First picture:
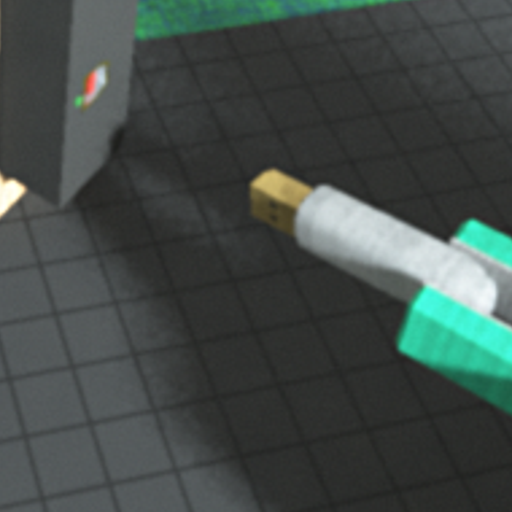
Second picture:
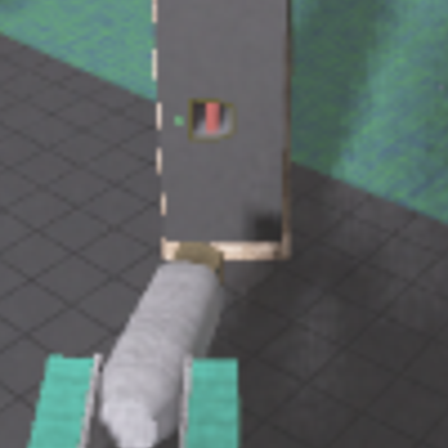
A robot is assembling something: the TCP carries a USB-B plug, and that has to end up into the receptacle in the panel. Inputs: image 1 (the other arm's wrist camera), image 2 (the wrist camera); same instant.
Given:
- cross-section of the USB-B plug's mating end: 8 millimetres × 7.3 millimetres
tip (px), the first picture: (261, 189)
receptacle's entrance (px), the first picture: (95, 83)
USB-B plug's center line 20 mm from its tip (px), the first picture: (345, 232)
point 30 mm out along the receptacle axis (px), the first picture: (216, 149)
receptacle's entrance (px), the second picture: (211, 119)
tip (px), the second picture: (202, 263)
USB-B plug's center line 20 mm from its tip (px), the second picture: (177, 319)
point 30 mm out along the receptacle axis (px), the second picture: (205, 205)
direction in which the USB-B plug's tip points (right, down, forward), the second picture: [0.14, -0.19, 0.97]
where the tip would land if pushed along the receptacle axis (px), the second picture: (211, 137)
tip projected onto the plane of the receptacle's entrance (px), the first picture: (94, 97)

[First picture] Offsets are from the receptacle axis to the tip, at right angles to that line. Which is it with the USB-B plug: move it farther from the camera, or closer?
Move it closer to the camera, 3 mm.

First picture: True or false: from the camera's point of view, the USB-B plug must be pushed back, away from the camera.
False

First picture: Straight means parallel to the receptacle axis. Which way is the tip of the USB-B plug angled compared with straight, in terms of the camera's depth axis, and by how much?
Away from the camera, 14.9°

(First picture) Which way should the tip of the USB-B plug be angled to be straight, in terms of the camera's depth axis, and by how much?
Toward the camera, 14.9°

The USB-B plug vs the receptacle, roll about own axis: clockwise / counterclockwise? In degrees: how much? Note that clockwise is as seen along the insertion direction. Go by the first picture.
Hard to tell from this view: probably between 21.0° clockwise and 8.0° counterclockwise. I'd look again from closer, or from another side.

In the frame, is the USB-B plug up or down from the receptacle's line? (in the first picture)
It's down from the line in the frame.

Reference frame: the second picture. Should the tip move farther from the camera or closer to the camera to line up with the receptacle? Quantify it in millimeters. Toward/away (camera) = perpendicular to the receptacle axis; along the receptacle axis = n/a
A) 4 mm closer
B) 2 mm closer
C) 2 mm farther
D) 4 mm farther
A

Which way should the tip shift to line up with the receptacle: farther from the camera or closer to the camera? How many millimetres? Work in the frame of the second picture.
4 mm closer

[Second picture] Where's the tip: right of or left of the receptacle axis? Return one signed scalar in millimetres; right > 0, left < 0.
0
